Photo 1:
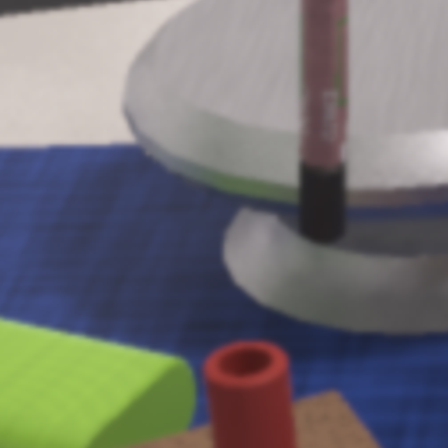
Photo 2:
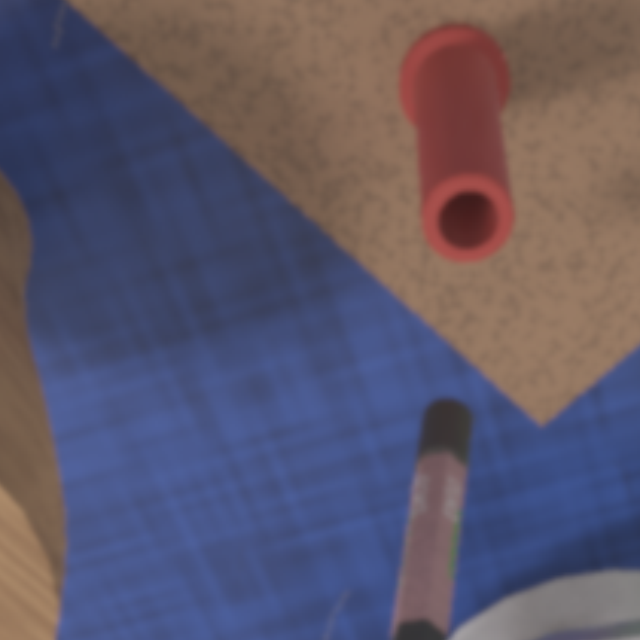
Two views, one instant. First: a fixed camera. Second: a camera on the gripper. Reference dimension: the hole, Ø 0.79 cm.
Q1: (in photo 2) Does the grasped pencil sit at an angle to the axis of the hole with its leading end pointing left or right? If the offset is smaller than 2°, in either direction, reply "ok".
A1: Right
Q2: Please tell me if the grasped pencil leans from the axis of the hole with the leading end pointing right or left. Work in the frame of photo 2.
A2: Right
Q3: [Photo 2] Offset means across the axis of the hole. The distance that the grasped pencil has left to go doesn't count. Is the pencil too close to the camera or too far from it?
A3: Too far
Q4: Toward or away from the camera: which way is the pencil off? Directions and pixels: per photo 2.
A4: Away from the camera
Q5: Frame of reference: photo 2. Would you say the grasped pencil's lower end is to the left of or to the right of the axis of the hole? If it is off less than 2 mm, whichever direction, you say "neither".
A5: Left
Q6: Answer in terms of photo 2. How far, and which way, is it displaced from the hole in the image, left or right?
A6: 4.9 mm left
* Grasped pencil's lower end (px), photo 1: (322, 236)
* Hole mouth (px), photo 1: (245, 362)
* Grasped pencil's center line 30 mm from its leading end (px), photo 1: (324, 52)
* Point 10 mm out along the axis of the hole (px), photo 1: (237, 299)
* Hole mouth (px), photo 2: (468, 220)
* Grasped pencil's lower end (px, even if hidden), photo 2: (448, 415)
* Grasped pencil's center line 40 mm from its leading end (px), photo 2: (423, 606)
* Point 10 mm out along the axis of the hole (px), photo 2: (472, 260)
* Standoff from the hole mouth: 0.84 cm
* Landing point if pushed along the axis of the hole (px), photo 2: (445, 381)
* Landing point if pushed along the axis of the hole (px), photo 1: (328, 286)
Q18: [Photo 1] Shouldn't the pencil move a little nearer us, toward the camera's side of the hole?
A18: Yes
